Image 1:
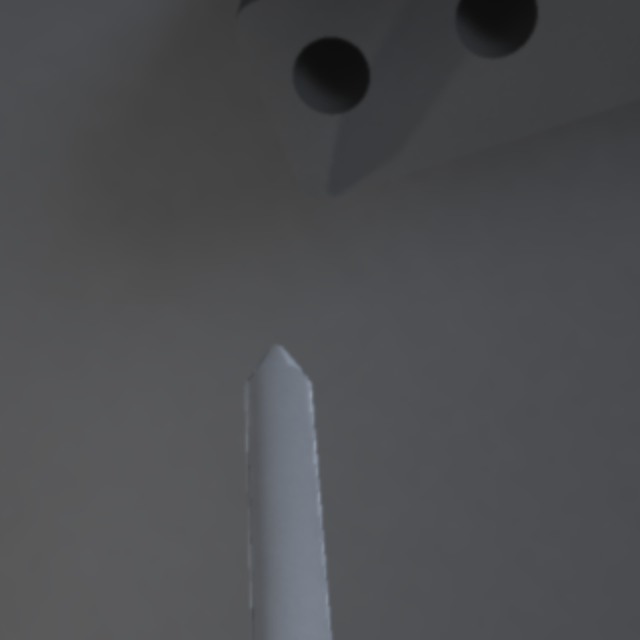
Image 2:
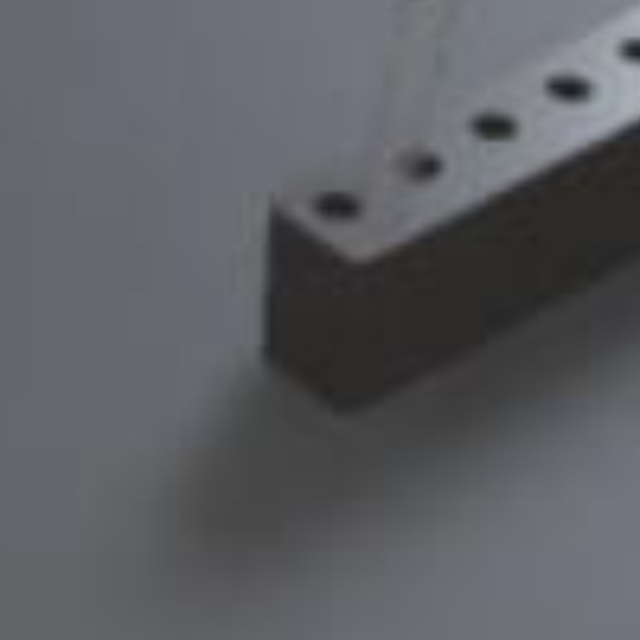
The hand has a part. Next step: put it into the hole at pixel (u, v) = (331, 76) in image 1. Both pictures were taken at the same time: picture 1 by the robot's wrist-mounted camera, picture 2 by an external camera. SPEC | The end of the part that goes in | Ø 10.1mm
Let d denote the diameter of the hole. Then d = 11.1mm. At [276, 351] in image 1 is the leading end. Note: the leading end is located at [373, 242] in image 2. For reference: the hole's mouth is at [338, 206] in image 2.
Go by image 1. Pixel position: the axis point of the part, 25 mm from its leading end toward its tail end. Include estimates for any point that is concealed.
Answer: [281, 463]

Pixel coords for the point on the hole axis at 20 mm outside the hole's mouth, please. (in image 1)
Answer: [322, 150]

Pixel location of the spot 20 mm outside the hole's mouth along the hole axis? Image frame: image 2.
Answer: [343, 132]

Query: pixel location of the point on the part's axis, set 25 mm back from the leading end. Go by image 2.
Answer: [396, 142]

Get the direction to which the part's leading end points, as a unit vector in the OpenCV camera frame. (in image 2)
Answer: [-0.09, 0.81, 0.58]

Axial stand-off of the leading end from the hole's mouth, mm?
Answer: 17.5 mm

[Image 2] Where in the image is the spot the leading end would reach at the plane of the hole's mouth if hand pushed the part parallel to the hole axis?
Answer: [368, 308]

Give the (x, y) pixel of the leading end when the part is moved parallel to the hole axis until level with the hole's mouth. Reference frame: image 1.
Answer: [285, 285]

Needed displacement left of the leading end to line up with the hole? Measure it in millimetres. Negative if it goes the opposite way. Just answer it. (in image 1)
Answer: -2.6

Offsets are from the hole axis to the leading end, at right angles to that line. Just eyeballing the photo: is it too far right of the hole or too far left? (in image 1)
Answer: It's too far left.

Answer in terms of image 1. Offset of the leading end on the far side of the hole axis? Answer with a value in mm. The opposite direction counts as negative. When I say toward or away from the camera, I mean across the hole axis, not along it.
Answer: 35.6

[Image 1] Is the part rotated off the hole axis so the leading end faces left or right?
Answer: Left

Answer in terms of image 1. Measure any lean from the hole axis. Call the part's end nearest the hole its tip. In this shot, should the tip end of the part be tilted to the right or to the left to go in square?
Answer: It should be tilted to the right.

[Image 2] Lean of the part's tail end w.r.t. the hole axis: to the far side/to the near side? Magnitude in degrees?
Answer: Far side, 2°

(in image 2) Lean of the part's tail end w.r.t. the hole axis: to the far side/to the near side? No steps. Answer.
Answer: Far side
